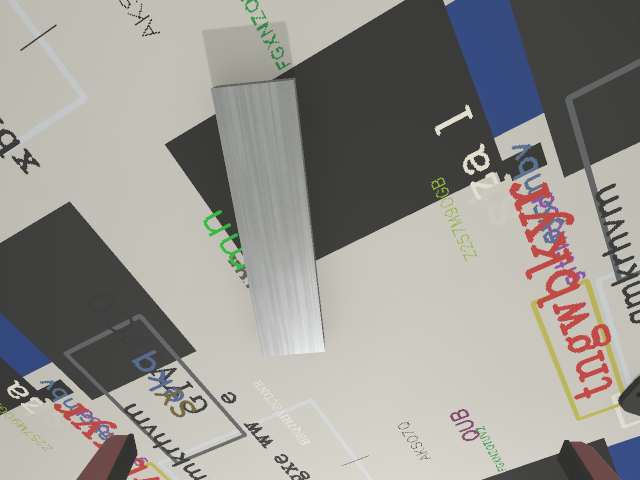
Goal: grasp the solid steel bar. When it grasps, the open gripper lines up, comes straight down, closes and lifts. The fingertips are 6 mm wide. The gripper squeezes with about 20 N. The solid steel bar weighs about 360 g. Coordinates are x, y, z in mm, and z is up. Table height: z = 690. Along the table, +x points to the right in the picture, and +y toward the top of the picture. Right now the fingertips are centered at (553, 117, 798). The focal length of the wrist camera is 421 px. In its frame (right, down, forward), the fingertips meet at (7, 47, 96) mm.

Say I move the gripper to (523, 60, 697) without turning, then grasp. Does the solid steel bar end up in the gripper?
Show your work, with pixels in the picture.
Open fingertips: (175, 349) and (369, 353)
Their height above the table: 7 mm
Way in: clear.
The fingers overlap it by 5 mm from their tips.
They meet a corner or a slope.
That's too steep for friction to hold.
Answer: No.
